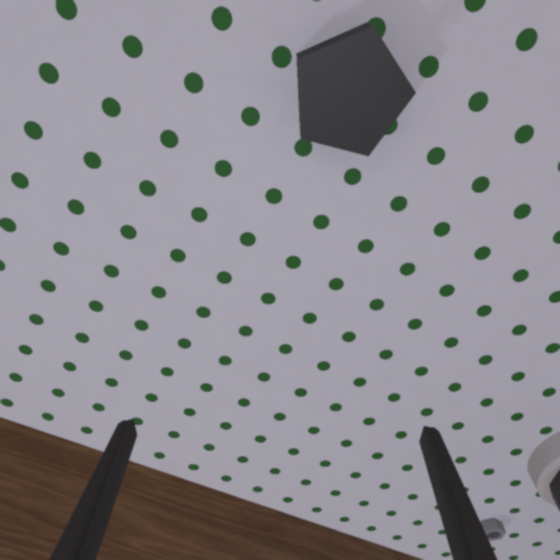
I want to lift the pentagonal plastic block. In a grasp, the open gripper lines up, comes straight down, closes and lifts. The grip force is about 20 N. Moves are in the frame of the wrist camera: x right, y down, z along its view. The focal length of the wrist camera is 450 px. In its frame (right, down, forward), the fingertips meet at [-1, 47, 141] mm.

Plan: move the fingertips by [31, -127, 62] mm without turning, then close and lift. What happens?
It's held firmly, and lifts cleanly.

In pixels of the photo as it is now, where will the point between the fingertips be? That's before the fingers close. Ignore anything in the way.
[347, 102]

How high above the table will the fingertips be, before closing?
16 mm

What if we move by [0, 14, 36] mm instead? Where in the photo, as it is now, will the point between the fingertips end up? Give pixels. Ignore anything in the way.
[278, 433]

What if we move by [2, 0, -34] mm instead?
[285, 478]

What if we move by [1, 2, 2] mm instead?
[282, 435]

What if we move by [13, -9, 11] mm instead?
[315, 391]

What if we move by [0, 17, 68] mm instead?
[278, 417]

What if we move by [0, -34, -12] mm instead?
[276, 324]

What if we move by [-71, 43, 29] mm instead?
[92, 518]

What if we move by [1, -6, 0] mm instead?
[281, 410]
